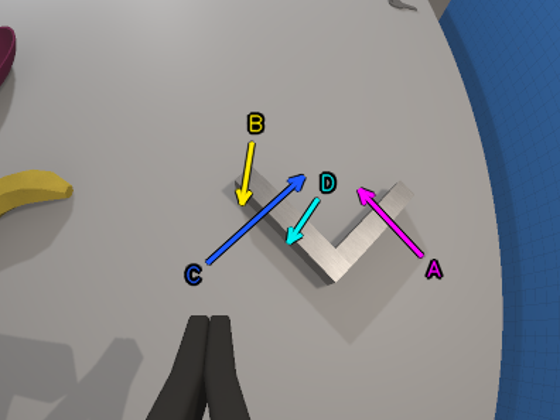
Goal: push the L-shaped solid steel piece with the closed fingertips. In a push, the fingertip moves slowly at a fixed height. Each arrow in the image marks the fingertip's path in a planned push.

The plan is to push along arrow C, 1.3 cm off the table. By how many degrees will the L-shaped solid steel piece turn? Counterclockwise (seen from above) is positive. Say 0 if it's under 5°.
-35
